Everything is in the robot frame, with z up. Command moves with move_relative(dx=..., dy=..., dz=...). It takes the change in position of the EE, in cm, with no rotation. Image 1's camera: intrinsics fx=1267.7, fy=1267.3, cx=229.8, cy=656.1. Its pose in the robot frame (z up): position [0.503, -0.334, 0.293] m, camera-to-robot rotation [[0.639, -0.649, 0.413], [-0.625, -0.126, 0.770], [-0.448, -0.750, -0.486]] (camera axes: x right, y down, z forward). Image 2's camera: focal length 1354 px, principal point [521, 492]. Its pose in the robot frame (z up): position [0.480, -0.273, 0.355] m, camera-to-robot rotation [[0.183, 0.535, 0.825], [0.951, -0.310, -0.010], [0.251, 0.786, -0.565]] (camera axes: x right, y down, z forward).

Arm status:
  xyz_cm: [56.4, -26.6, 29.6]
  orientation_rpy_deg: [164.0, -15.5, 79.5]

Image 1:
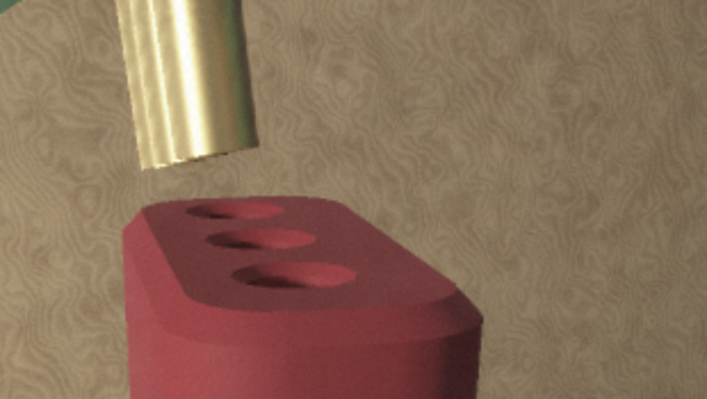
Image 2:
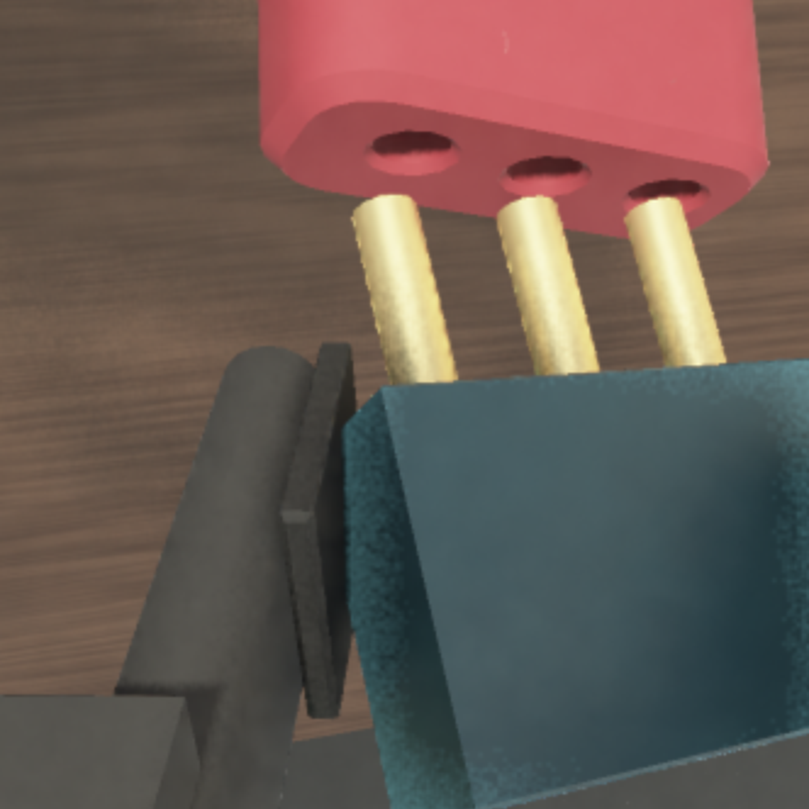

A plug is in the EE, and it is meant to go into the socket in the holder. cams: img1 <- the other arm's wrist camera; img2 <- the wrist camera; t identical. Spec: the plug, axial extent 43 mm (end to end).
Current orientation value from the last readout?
[164.0, -15.5, 79.5]
